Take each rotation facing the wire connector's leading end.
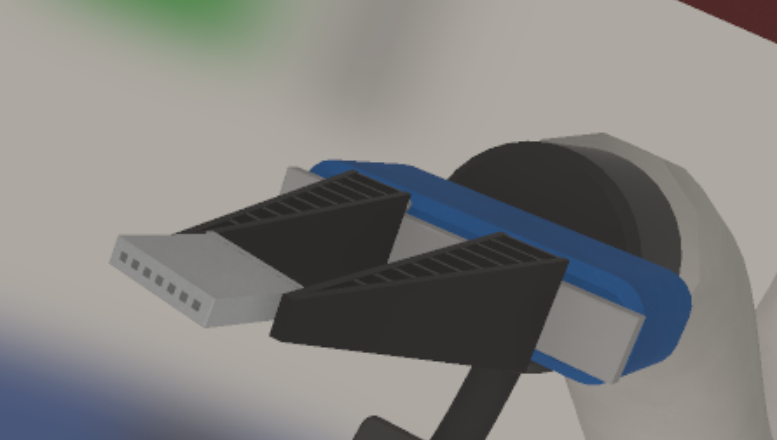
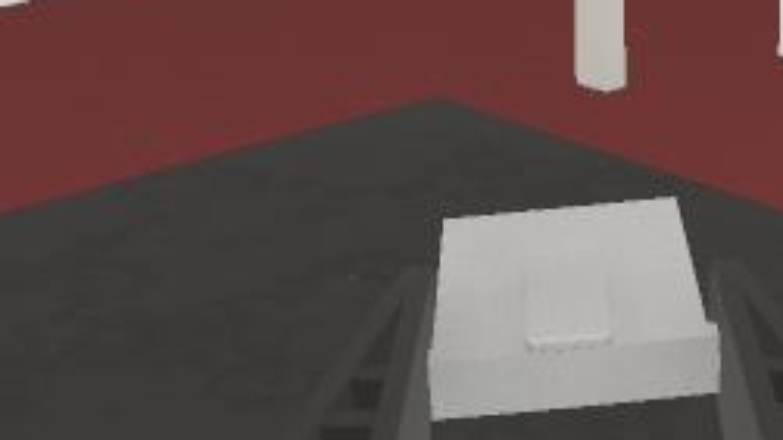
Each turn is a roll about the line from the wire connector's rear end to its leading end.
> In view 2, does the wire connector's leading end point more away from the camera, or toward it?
Away
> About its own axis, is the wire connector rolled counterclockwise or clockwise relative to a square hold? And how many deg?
Clockwise, 4.2 deg
